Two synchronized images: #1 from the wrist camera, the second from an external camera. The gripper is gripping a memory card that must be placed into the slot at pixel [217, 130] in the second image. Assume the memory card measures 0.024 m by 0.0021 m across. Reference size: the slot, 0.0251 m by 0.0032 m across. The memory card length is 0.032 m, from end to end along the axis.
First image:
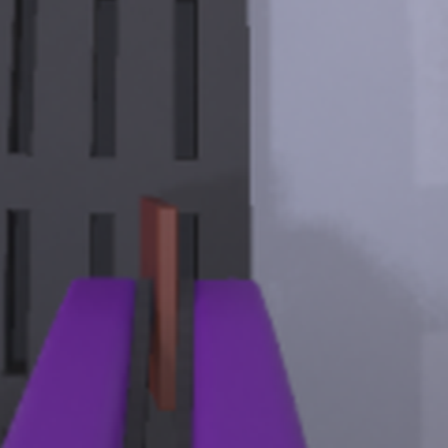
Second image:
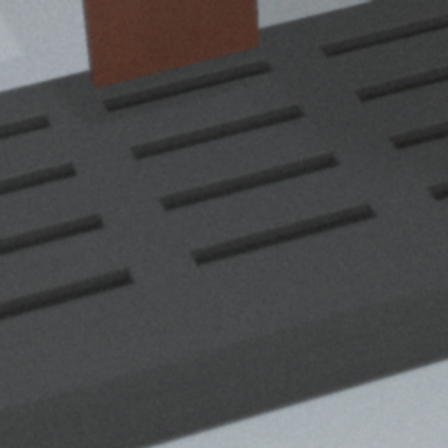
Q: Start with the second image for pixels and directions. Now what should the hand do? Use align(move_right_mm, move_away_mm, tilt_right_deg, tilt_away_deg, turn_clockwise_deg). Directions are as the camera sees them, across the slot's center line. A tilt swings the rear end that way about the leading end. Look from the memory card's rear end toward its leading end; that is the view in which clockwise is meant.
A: align(5.5, -4.5, 2, -3, 0)
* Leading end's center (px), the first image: [146, 280]
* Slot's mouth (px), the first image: [102, 297]
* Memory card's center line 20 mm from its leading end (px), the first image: [159, 297]
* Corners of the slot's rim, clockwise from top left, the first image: [91, 213], [114, 214], [113, 379], [89, 379]
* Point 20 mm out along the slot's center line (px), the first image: [97, 316]
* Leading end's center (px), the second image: [175, 64]
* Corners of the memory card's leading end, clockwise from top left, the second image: [90, 81], [254, 40], [259, 47], [95, 89]
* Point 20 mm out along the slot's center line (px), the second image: [215, 8]
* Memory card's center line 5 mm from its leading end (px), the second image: [173, 33]
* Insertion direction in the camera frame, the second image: [0.04, 0.72, 0.70]
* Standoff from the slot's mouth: 0.0081 m
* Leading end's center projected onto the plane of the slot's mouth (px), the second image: [177, 112]
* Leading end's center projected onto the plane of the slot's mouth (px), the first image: [146, 274]
